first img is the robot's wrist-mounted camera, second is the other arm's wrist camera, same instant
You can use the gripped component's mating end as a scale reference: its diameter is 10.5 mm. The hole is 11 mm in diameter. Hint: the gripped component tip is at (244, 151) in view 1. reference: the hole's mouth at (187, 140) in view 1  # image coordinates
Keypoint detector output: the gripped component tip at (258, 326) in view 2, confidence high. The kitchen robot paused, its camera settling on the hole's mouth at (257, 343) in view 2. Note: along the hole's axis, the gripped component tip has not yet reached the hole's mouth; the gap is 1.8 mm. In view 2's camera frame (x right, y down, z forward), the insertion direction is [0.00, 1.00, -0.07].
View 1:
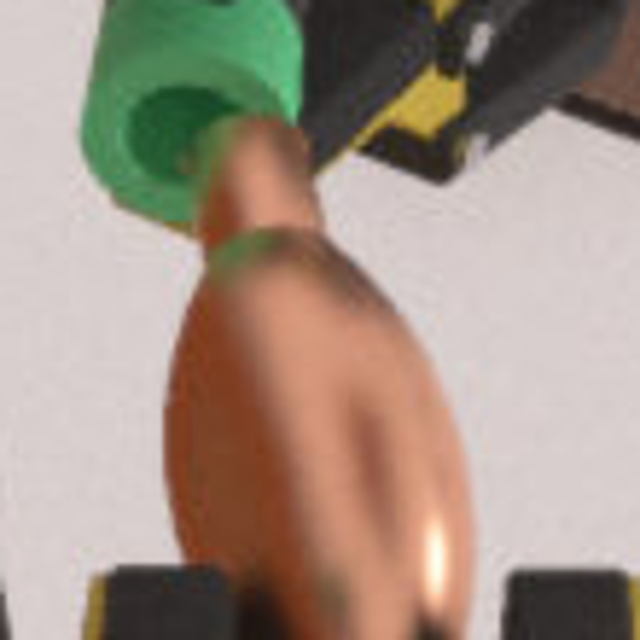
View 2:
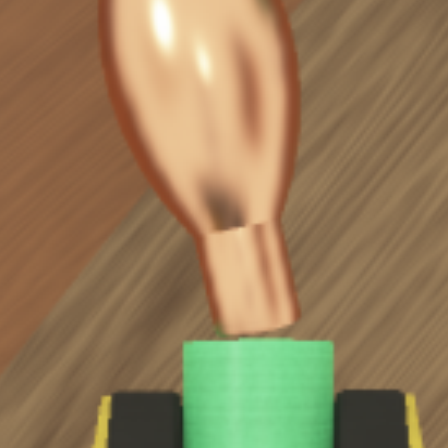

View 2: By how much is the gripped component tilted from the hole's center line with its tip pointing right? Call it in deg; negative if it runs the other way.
12

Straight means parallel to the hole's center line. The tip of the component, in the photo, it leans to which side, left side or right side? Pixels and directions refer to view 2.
right

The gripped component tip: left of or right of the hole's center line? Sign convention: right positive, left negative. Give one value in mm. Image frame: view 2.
0.1

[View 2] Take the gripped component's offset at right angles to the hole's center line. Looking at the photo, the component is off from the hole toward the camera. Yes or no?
Yes

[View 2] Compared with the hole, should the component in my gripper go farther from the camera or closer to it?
It should go farther from the camera.

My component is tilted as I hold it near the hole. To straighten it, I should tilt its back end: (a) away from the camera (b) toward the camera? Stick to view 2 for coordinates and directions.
a
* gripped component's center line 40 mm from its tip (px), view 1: (336, 567)
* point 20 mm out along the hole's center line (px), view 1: (167, 299)
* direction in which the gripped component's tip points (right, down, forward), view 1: [-0.20, -0.83, 0.52]
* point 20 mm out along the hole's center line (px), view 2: (257, 183)
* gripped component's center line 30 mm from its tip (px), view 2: (203, 79)
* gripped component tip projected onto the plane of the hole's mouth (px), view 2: (259, 341)
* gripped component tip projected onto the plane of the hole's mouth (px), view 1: (246, 138)

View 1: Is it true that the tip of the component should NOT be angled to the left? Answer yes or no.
yes
